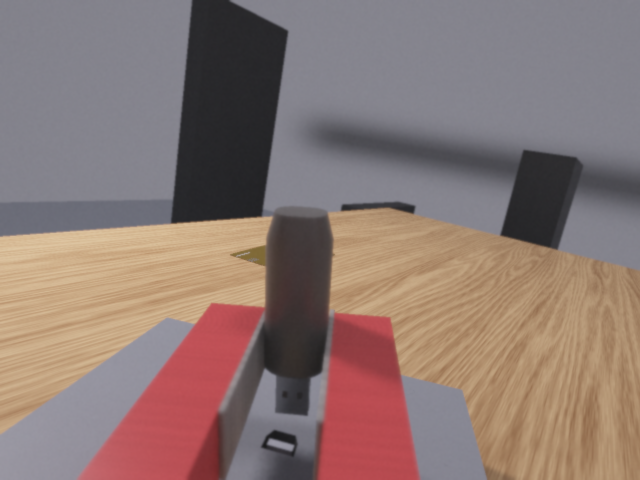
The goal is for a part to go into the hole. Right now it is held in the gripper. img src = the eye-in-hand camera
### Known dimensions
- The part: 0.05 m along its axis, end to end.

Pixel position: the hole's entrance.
(281, 442)
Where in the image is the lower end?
(293, 405)
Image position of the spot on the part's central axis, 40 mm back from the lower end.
(299, 253)
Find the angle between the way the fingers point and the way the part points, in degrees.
90°
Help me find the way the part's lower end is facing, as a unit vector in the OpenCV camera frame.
[-0.05, 0.96, 0.28]
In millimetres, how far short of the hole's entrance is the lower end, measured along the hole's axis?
9 mm
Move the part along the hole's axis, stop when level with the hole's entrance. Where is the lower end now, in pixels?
(287, 436)
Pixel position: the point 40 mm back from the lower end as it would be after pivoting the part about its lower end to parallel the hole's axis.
(320, 252)
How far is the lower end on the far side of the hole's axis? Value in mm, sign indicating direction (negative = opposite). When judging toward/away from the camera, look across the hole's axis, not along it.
2
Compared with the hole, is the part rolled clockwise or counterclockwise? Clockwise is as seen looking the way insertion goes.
Counterclockwise
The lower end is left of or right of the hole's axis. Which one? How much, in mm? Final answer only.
Right, 1 mm
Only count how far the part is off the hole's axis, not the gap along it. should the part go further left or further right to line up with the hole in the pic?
further left
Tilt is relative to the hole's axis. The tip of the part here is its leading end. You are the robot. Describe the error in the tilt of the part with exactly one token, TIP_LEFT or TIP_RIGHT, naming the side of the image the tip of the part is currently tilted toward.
TIP_RIGHT
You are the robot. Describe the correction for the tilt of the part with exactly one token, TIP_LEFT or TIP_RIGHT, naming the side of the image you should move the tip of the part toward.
TIP_LEFT
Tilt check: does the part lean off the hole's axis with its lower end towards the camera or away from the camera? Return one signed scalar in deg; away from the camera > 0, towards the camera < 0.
4
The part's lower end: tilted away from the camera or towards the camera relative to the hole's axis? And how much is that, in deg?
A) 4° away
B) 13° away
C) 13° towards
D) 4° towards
A
